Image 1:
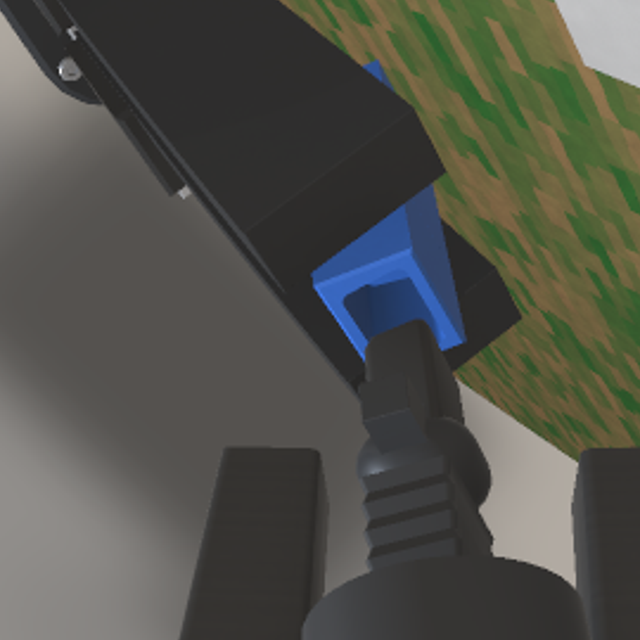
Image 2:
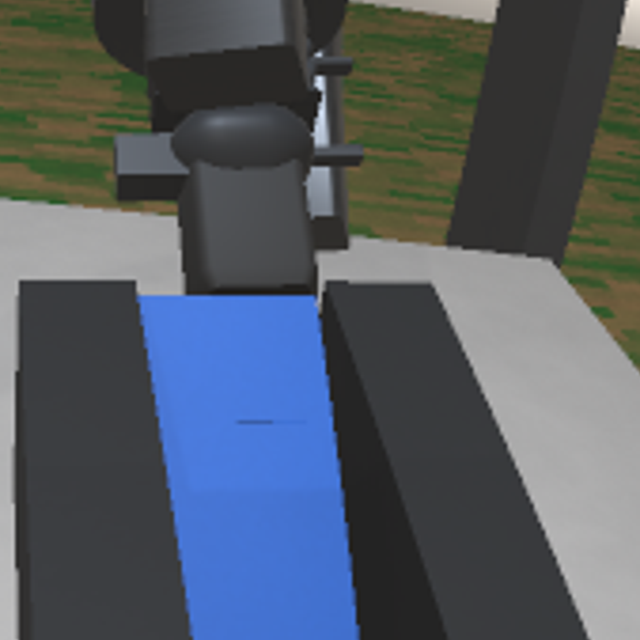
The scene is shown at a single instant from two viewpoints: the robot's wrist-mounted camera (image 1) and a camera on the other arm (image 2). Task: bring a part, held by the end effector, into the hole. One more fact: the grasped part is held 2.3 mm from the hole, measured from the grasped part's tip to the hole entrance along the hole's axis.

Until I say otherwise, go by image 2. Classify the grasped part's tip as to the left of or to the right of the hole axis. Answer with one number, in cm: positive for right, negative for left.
0.42

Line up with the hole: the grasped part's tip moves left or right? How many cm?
0.42 cm left

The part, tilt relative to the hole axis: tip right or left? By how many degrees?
0.5 deg left

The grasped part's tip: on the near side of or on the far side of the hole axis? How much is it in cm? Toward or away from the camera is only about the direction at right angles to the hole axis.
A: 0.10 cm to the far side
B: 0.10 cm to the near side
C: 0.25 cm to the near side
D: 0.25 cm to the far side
A

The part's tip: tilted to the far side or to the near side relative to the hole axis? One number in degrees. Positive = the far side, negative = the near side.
2.1
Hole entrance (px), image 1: (392, 317)
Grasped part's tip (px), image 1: (409, 355)
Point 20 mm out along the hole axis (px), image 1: (416, 461)
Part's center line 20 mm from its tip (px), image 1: (428, 504)
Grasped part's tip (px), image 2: (257, 303)
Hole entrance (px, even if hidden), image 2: (213, 324)
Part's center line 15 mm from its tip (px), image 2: (241, 167)
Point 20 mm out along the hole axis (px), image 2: (195, 148)
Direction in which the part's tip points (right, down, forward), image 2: [0.00, 0.88, -0.48]
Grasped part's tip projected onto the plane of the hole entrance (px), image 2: (260, 324)
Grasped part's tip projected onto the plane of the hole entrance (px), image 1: (407, 340)

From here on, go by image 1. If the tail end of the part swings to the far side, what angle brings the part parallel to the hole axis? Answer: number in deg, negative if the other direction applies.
-0.6

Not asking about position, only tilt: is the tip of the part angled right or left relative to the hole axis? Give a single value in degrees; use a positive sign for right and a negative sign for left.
2.0

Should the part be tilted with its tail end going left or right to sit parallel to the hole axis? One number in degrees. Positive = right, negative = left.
2.0
